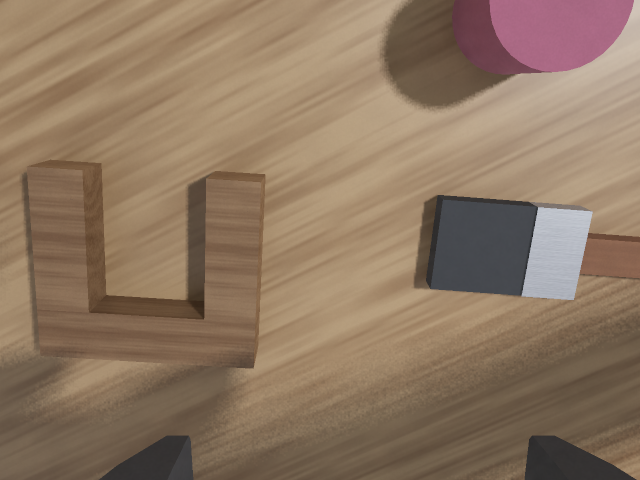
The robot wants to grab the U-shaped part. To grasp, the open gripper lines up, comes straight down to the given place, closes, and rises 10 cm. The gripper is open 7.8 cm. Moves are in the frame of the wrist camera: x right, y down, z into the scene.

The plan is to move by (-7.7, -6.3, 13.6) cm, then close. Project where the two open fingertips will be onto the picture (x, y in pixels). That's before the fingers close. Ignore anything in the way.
(94, 216) and (258, 216)

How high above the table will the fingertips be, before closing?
1.0 cm

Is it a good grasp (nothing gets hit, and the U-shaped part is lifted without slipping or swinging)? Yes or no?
No
